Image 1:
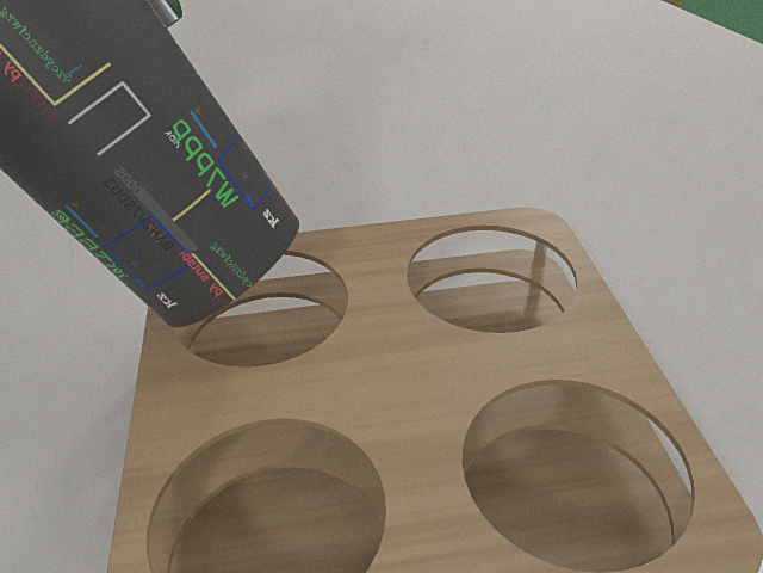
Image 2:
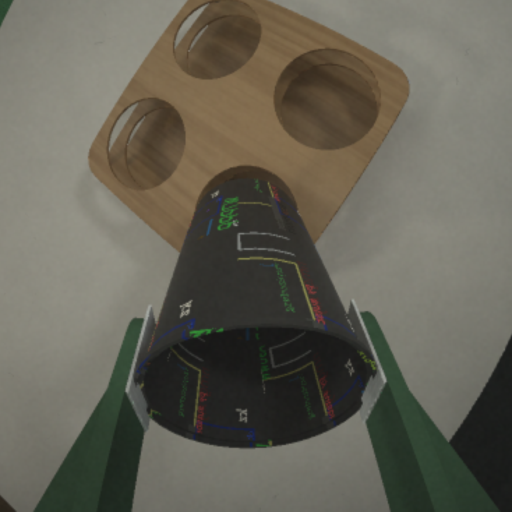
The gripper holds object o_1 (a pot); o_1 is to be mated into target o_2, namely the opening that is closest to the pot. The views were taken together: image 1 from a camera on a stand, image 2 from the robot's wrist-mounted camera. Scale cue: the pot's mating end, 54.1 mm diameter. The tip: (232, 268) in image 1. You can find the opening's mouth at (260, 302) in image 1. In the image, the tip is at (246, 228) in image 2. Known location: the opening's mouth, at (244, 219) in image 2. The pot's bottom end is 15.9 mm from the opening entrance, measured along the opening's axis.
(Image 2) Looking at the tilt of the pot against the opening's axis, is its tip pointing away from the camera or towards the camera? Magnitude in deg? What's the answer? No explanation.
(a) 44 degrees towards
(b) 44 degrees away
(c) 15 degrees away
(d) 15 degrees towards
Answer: c
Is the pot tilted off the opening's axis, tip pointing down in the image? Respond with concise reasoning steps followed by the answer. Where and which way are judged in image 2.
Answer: Tip at (246, 228)
50 mm back along its center line: (250, 295)
If it were straight, that would be at (208, 233)
The difference has a component of 66.6 px down in the image
At about 2.69 px/mm, that's 66.6 / 2.69 = 24.8 mm
Its rear end leans asin(24.8 / 50) = 30° that way, so its tip points up in the image
Final answer: no
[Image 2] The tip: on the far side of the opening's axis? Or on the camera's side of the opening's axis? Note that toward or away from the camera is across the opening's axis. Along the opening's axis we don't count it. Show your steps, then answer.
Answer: Image 2: tip at (246, 228), opening at (244, 219)
Image 1: tip at (232, 268), opening at (260, 302)
Let g be the gap along the axis, d the offset away from image 2's camera, and s the offset downward in image 2
s ≈ 4.7 mm
In image 2 it looks -0.7 mm out along the axis: 0.28 g + 0.96 d - 0.04 s = -0.7
In image 1 it looks 12.7 mm out along the axis: 0.76 g + 0.38 d + 0.53 s = 12.7
Solving: g = 16.0 mm, d = -5.2 mm
Final answer: camera's side
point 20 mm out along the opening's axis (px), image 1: (251, 256)
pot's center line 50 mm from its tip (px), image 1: (125, 144)
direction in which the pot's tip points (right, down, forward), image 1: [0.54, 0.73, 0.43]
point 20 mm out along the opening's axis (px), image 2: (232, 220)
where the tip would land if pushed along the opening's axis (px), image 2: (253, 227)
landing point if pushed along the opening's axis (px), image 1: (240, 304)
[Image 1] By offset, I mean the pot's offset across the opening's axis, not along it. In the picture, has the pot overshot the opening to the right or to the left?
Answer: It has overshot to the left.
